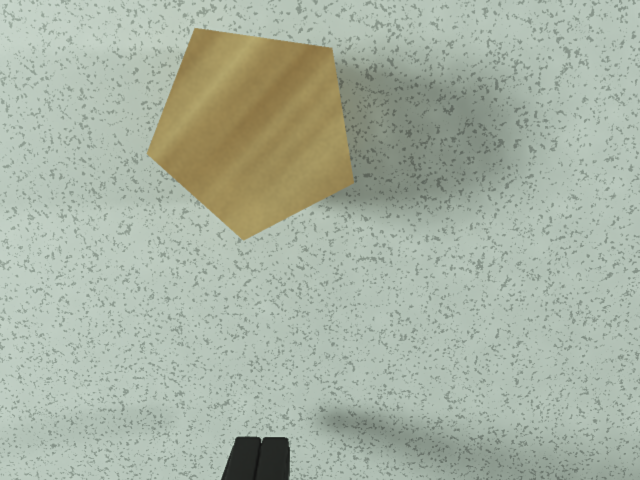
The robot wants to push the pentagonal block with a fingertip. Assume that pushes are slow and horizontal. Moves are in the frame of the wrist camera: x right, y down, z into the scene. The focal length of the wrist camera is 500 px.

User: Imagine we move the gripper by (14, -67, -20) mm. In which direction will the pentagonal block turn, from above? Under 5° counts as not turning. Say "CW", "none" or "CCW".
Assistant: CCW

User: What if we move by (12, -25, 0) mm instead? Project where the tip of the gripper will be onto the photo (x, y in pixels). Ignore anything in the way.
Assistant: (314, 344)

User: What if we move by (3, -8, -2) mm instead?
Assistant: (276, 418)
